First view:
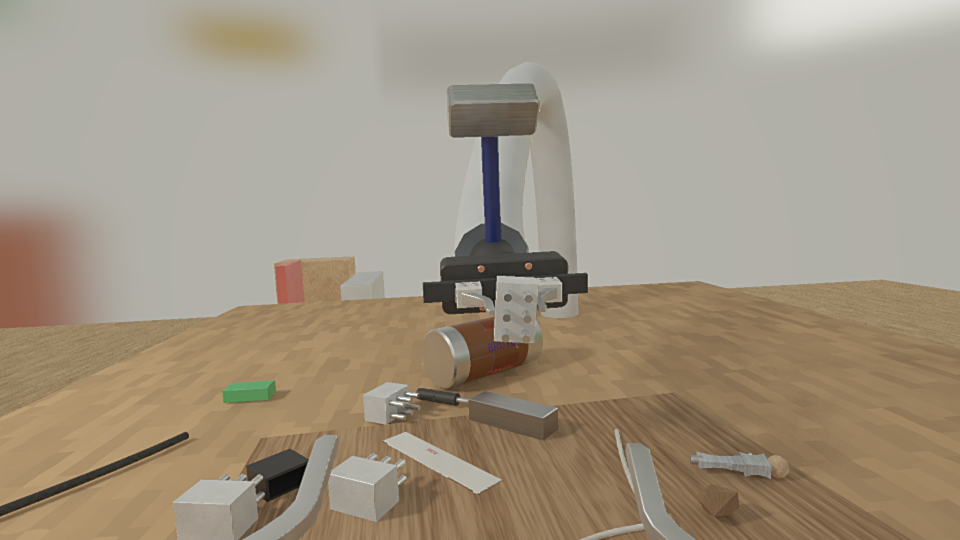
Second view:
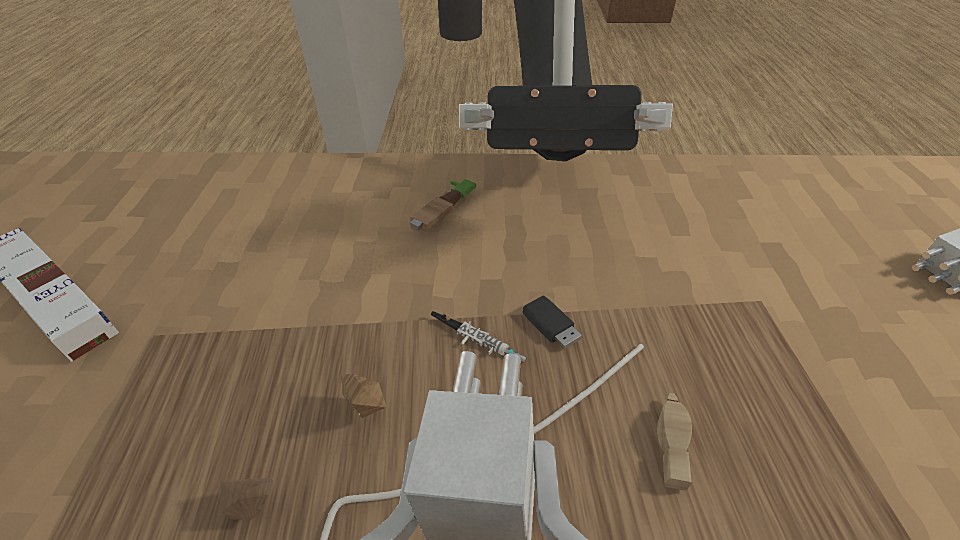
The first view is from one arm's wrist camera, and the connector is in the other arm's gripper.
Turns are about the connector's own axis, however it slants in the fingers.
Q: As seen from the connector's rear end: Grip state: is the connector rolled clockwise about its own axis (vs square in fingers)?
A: No
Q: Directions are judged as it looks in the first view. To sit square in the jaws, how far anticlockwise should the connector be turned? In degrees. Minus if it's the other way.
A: 6
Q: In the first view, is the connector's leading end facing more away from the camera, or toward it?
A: Toward
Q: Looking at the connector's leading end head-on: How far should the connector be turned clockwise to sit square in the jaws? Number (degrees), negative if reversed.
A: -6
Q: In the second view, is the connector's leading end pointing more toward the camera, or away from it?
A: Away
